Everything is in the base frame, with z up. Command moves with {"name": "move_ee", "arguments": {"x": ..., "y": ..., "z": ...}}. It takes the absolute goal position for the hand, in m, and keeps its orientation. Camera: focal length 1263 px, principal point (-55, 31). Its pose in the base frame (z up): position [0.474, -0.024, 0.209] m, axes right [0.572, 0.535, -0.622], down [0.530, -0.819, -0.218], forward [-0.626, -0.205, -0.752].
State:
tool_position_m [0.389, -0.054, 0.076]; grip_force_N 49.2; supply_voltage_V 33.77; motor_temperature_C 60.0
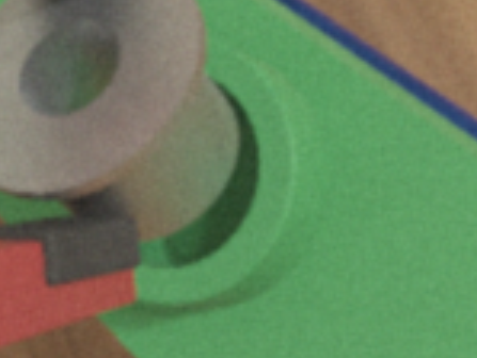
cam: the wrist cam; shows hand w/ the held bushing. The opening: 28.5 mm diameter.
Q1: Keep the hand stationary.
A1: {"name": "move_ee", "arguments": {"x": 0.389, "y": -0.054, "z": 0.076}}
